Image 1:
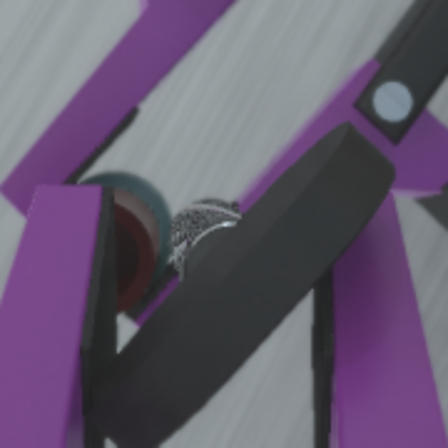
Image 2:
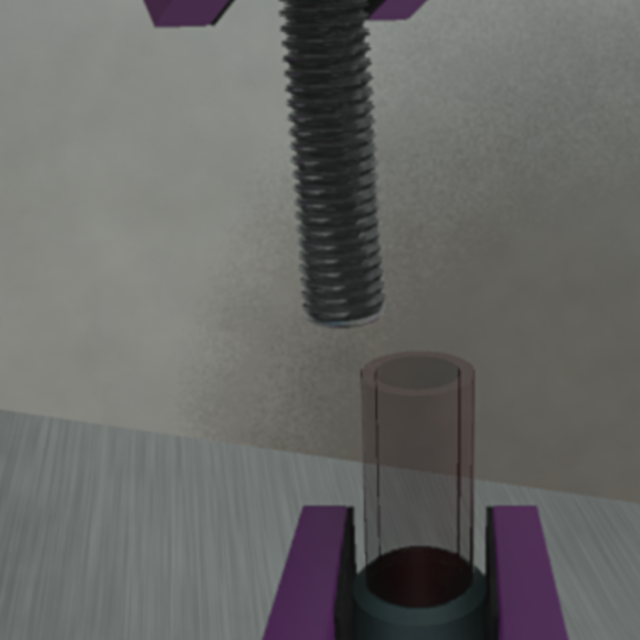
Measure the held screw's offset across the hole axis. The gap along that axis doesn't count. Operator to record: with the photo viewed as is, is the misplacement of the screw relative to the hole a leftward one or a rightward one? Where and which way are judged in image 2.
Leftward
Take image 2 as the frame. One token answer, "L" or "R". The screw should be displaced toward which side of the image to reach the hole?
R
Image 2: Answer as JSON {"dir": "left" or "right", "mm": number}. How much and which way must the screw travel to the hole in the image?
{"dir": "right", "mm": 7.1}
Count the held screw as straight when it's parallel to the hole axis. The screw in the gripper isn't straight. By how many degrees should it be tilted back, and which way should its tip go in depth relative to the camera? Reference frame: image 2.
2°, tip toward the camera
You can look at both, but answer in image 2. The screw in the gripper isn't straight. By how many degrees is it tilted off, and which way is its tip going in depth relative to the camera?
2°, tip away from the camera
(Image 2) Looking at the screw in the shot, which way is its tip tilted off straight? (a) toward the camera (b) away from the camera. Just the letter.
b
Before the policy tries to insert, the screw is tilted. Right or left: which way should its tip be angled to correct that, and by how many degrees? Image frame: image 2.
Left, 2 degrees
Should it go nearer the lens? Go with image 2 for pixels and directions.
No
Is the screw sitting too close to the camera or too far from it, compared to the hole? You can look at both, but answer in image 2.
Too close
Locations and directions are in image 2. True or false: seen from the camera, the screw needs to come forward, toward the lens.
False
